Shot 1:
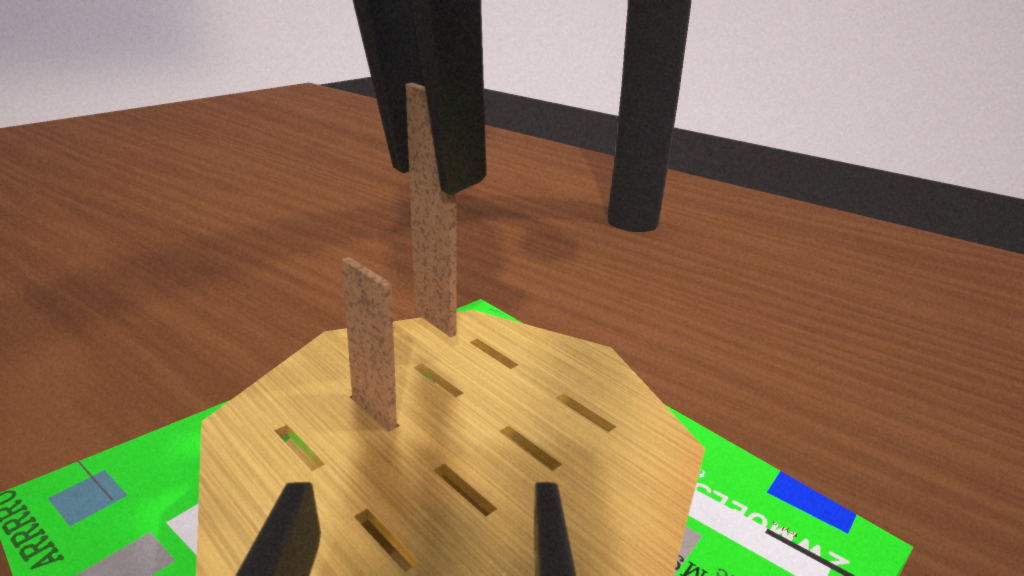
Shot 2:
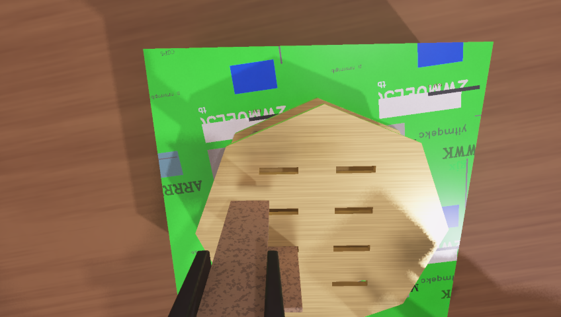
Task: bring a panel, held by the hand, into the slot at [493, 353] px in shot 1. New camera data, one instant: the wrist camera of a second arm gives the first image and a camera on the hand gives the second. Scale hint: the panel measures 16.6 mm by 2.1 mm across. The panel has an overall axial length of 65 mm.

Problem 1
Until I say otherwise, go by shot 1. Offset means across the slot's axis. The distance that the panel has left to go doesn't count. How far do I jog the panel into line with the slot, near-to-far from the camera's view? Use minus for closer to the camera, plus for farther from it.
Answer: -2 mm
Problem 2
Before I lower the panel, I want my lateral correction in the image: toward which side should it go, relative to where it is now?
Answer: The right.
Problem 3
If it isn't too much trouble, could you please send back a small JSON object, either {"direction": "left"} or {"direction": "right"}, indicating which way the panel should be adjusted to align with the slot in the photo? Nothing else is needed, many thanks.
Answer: {"direction": "right"}
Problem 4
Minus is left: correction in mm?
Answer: 17 mm
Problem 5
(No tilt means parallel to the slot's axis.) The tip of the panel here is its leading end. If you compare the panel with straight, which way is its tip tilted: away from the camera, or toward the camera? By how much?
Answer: Away from the camera, 2 degrees
